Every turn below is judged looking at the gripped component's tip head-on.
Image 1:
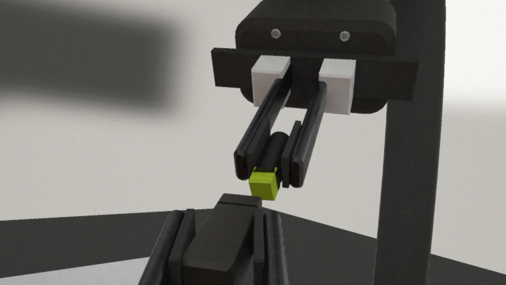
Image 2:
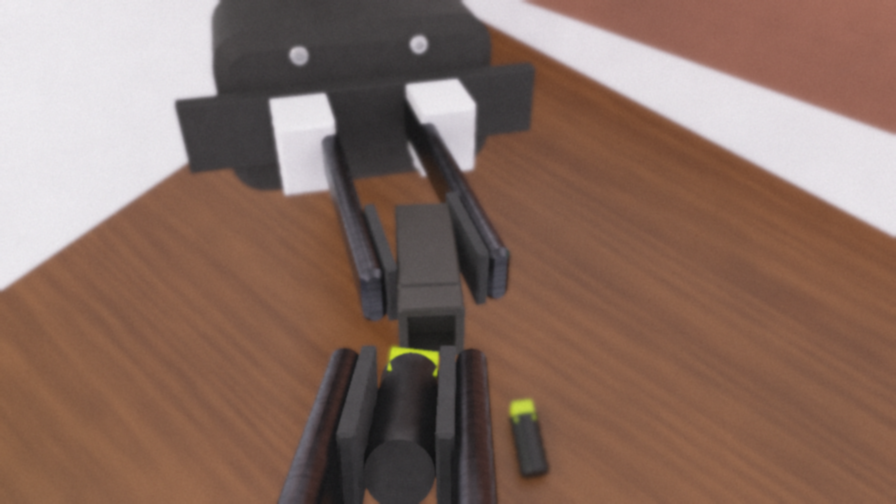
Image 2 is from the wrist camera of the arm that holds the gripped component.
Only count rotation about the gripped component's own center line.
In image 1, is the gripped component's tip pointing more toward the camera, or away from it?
Toward

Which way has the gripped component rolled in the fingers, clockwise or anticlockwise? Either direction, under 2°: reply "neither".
Anticlockwise
